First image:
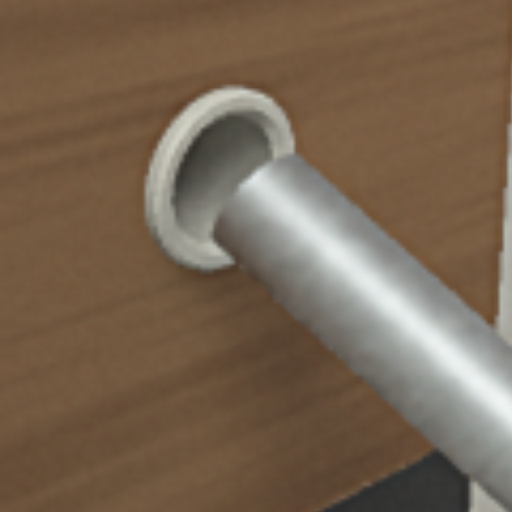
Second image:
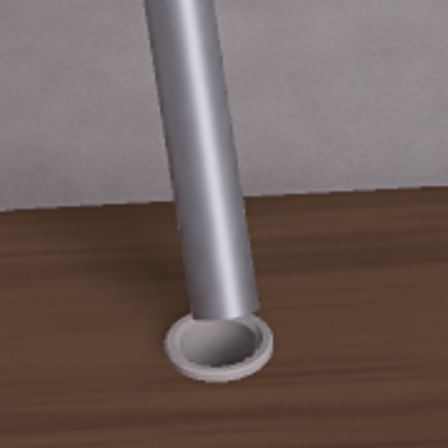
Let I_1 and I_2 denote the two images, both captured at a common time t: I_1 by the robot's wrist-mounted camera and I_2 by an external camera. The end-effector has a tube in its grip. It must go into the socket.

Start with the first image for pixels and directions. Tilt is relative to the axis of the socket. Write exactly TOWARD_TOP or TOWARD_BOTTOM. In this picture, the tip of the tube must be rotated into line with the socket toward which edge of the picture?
TOWARD_BOTTOM
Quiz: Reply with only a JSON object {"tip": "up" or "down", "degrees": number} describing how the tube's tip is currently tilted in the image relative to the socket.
{"tip": "up", "degrees": 22}
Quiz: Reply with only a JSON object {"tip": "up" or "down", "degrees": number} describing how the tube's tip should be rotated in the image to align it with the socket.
{"tip": "down", "degrees": 22}
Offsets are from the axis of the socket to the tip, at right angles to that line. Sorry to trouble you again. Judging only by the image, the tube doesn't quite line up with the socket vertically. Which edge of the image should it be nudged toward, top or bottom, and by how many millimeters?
Top, 0.7 mm
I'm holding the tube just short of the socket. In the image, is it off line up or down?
down
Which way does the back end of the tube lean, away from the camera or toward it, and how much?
Away from the camera, 18 degrees.
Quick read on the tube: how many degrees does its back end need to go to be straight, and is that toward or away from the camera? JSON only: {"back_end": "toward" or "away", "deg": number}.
{"back_end": "toward", "deg": 18}
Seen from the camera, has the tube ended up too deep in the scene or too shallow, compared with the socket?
Too shallow
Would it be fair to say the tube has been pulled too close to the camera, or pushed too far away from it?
pulled
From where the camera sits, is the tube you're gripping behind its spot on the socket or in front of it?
In front
